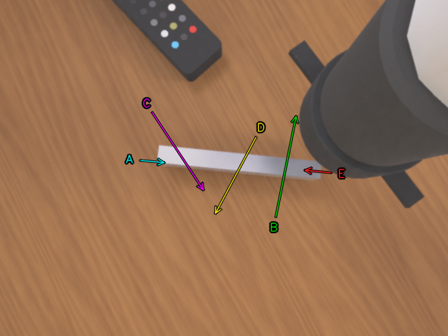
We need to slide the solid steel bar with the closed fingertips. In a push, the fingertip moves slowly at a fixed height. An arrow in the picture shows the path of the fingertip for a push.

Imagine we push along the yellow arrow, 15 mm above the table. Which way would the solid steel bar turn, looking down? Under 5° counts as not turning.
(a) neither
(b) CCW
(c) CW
c
